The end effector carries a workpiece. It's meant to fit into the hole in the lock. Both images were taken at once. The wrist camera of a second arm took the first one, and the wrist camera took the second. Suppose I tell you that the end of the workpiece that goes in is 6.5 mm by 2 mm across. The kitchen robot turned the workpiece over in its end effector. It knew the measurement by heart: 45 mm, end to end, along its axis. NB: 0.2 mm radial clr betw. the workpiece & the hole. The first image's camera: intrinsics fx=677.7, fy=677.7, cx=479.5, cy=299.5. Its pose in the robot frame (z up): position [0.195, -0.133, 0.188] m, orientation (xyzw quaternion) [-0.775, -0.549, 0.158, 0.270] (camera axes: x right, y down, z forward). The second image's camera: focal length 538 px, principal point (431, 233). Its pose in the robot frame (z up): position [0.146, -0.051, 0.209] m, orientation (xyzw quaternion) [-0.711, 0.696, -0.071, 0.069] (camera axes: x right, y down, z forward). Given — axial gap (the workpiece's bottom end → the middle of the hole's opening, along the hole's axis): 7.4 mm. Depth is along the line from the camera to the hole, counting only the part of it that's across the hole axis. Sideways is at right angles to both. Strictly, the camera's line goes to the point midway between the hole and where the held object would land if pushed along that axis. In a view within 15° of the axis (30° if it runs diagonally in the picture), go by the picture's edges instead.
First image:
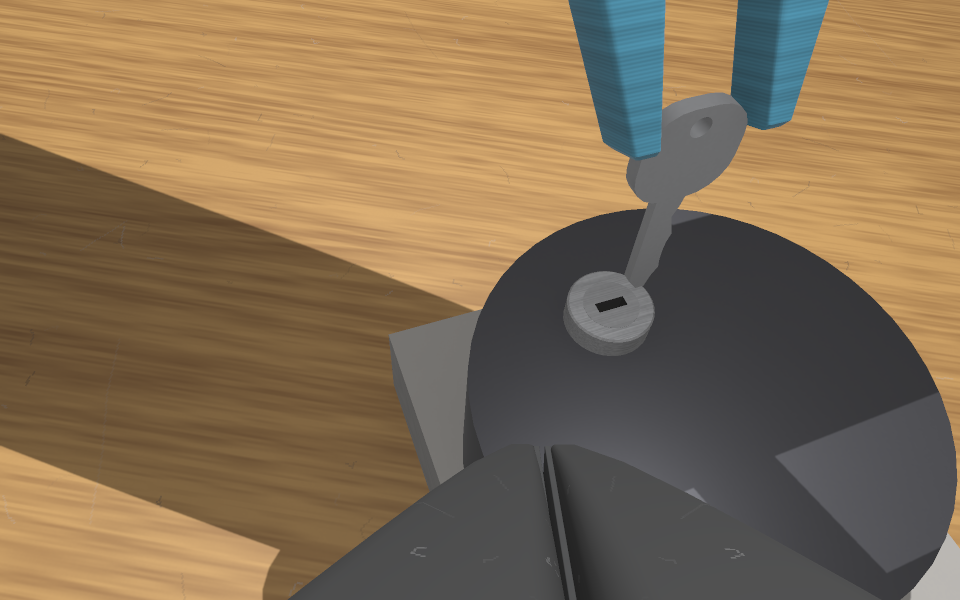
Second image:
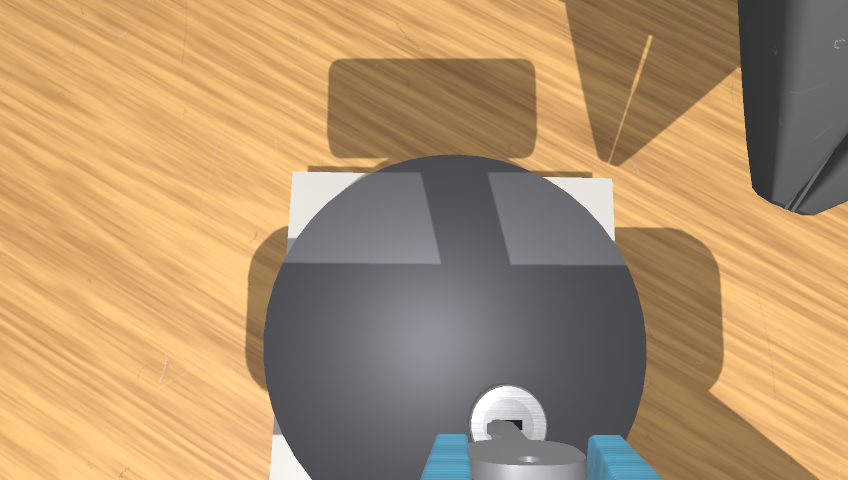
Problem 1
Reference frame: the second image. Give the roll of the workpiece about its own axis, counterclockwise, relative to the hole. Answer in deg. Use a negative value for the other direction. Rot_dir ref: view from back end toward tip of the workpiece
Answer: 1

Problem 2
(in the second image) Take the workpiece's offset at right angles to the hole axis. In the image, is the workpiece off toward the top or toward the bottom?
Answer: Top

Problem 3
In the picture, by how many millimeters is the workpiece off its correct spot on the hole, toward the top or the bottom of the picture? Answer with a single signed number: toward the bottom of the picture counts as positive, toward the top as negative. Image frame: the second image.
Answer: -1.2 mm

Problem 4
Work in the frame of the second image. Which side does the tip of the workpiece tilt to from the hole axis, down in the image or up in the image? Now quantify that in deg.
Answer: 1 degree up

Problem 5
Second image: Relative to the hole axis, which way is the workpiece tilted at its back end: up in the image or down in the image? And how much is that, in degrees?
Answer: 1 degree down
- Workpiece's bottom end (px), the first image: (637, 283)
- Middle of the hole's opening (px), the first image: (611, 304)
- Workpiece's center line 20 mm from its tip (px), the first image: (661, 216)
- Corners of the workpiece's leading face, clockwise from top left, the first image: (630, 280), (638, 278), (643, 285), (635, 288)
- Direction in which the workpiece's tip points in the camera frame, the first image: [-0.05, 0.61, 0.79]
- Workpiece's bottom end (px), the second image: (496, 424)
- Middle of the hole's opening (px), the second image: (508, 425)
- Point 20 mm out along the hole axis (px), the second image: (522, 439)
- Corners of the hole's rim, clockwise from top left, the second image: (494, 419), (522, 420), (522, 430), (494, 429)
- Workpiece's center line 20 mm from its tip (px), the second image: (509, 441)
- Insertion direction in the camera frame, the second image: [0.00, 0.20, 0.98]
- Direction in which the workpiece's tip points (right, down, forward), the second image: [0.00, 0.18, 0.98]
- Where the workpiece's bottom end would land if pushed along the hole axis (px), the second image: (493, 419)
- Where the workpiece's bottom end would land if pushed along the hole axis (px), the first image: (628, 304)

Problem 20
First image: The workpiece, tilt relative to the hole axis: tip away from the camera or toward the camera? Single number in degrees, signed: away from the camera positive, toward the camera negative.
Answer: -1

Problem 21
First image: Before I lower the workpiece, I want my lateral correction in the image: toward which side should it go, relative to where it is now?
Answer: The left.

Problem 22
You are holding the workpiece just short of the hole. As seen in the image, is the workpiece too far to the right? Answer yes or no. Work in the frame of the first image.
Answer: Yes
